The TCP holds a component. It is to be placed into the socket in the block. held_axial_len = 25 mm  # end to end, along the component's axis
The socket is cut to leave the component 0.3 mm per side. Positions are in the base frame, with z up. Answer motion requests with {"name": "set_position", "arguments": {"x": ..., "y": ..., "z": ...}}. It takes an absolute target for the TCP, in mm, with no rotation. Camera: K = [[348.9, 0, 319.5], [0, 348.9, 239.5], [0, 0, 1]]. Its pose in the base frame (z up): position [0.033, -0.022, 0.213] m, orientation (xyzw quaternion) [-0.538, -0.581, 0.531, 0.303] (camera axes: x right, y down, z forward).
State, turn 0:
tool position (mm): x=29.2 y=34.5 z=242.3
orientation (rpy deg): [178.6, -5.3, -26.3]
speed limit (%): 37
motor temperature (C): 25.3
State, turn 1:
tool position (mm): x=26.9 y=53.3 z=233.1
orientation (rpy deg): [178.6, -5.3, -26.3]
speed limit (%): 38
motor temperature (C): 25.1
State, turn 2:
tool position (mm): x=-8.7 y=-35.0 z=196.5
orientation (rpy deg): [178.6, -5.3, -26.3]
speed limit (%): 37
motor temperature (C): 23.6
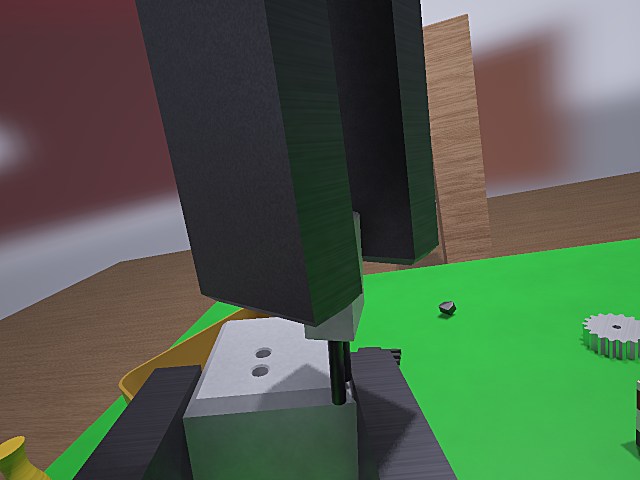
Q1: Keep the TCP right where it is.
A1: {"name": "set_position", "arguments": {"x": -8.7, "y": -35.0, "z": 196.5}}
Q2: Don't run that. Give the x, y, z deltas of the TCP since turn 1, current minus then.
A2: x=-35.6 y=-88.3 z=-36.6
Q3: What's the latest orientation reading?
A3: [178.6, -5.3, -26.3]
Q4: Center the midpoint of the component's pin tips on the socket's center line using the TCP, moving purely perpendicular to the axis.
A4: {"name": "set_position", "arguments": {"x": -13.5, "y": -49.4, "z": 198.6}}
